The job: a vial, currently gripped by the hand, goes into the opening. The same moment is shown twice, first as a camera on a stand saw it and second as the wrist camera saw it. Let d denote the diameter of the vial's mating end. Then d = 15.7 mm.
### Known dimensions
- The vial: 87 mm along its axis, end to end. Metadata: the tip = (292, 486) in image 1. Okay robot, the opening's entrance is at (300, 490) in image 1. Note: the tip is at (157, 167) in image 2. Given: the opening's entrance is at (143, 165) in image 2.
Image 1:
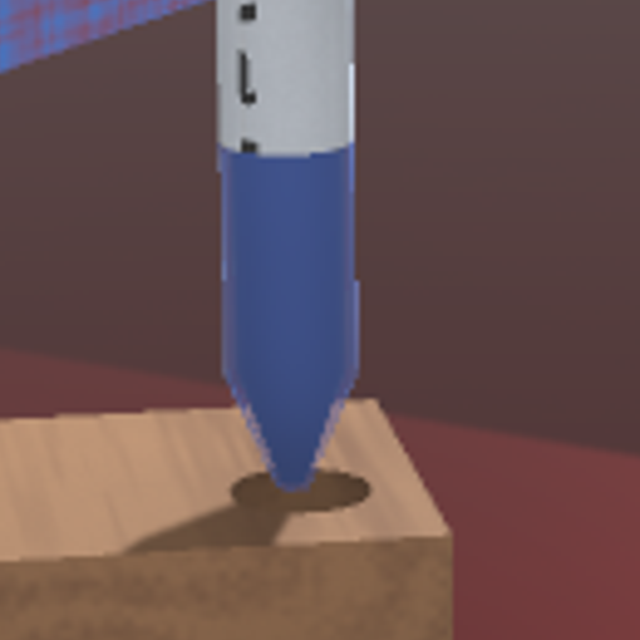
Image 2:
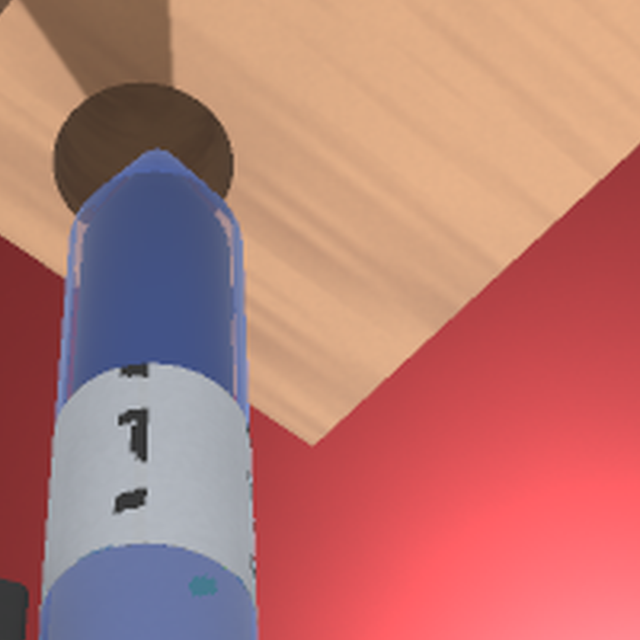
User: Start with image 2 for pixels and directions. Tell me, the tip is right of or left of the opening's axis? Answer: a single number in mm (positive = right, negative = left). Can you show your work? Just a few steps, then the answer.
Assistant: Tip at (157, 167), opening at (143, 165)
Gap along the axis ≈ 0.2 mm
Pushed straight in, it lands at (157, 166)
Its miss has a component of 14.4 px right
Scale that way ≈ 10.52 px/mm
Offset = 14.4 / 10.52 = 1.4 mm
Final answer: +1.4

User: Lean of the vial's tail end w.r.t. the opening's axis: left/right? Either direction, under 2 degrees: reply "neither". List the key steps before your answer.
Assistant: Tip at (157, 167)
50 mm back along its center line: (151, 501)
If it were straight, that would be at (145, 500)
The difference has a component of 5.9 px right
At about 12.89 px/mm, that's 5.9 / 12.89 = 0.5 mm
Its tail end leans asin(0.5 / 50) = 1° that way, so its tip points left
Final answer: neither

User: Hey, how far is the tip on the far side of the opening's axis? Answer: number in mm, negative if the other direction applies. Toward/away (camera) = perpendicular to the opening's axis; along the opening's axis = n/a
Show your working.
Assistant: Image 2: tip at (157, 167), opening at (143, 165)
Image 1: tip at (292, 486), opening at (300, 490)
Let g be the gap along the axis, d the offset away from image 2's camera, and s the offset to the right in image 2
s ≈ 1.4 mm
In image 2 it looks 0.1 mm out along the axis: 0.5 g + 0.87 d - 0.01 s = 0.1
In image 1 it looks 0.5 mm out along the axis: 0.95 g + 0.22 d + 0.23 s = 0.5
Solving: g = 0.2 mm, d = 0.0 mm
Final answer: 0.0
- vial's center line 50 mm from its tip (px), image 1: (285, 79)
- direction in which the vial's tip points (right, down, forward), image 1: [0.04, 0.95, 0.30]
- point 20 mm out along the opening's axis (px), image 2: (137, 282)
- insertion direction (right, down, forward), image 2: [0.00, -0.70, 0.72]
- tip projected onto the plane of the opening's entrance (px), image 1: (292, 487)
